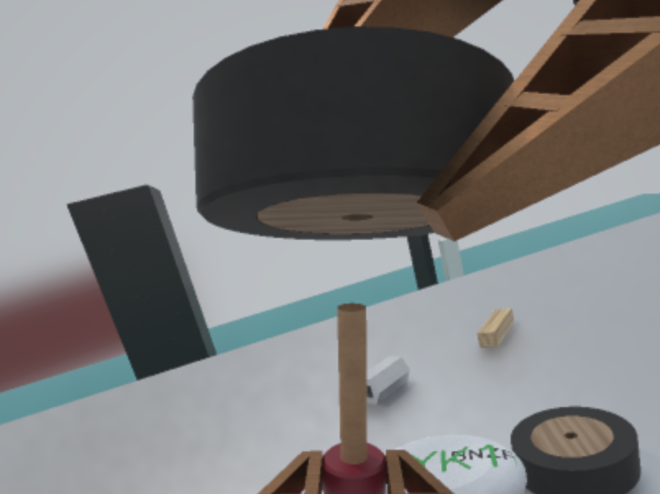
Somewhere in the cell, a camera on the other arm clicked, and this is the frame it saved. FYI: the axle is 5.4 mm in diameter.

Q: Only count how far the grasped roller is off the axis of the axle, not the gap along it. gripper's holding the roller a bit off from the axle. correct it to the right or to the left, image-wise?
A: to the left

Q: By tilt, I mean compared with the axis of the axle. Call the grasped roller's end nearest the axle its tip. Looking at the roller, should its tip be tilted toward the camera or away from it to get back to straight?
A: away

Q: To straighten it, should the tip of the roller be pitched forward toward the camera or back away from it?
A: The tip should be pitched back away from the camera.

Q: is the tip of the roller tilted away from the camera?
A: no
